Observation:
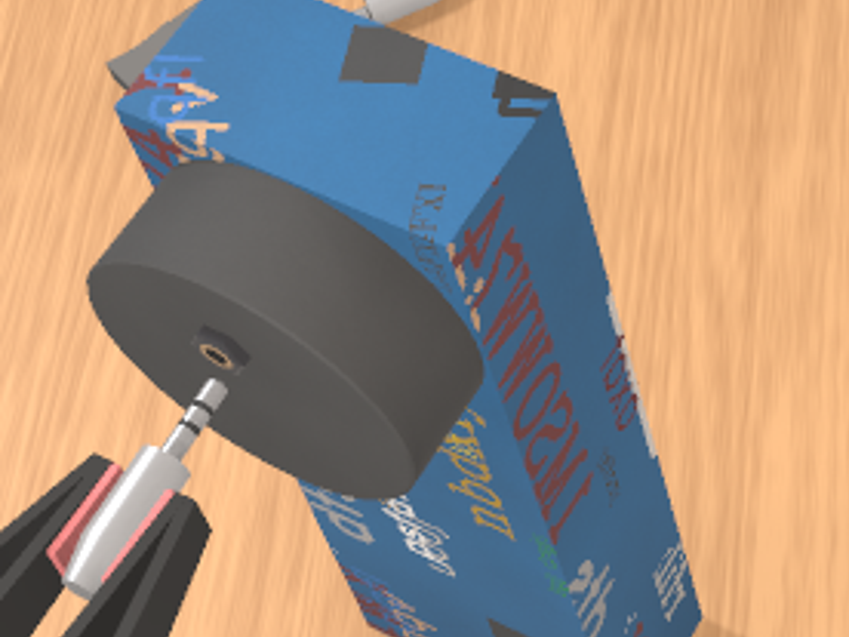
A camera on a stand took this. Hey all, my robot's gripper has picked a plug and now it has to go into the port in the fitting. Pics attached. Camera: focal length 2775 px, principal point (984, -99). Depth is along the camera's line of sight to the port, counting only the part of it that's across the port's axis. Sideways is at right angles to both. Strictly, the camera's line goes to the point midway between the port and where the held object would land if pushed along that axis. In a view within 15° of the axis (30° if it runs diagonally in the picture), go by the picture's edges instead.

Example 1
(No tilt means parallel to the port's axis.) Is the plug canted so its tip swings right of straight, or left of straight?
Left
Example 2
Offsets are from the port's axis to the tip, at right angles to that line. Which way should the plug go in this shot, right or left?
It should go left.
